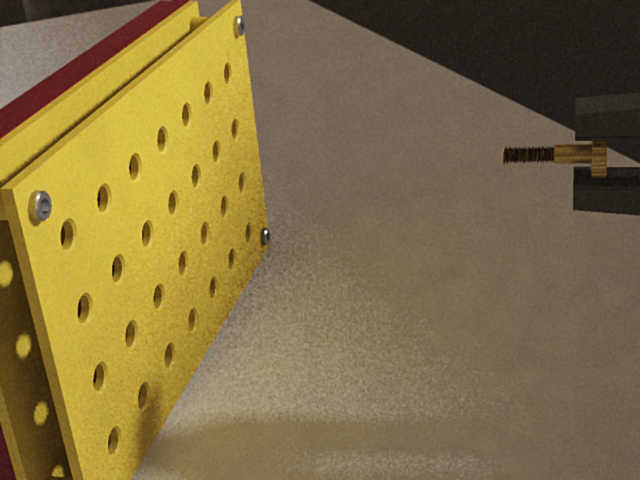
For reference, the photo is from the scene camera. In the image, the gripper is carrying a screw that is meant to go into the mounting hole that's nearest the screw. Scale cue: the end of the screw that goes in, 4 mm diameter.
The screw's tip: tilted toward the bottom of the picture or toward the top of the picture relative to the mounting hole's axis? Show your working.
Tip at [502, 155]
10 mm back along its center line: [553, 154]
If it were straight, that would be at [553, 155]
The difference has a component of 1.3 px toward the top of the picture
At about 5.08 px/mm, that's 1.3 / 5.08 = 0.3 mm
Its tail end leans asin(0.3 / 10) = 2° that way, so its tip points toward the bottom of the picture
Answer: down
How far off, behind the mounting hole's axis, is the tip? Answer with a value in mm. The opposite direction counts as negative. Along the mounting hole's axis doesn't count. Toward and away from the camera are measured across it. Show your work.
Tip at [502, 155], mounting hole at [162, 140]
Gap along the axis ≈ 72.2 mm
Pushed straight in, it lands at [166, 153]
Its miss has a component of 3.1 px away from the viewer
Scale that way ≈ 1.82 px/mm
Offset = 3.1 / 1.82 = 1.7 mm
Answer: 1.7
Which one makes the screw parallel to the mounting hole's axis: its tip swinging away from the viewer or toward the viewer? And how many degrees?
away, 2°
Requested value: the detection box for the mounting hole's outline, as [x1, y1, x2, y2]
[158, 128, 167, 152]
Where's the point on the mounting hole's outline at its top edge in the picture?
[162, 128]
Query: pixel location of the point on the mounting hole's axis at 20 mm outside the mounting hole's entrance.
[251, 140]
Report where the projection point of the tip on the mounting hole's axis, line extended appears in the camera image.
[502, 141]
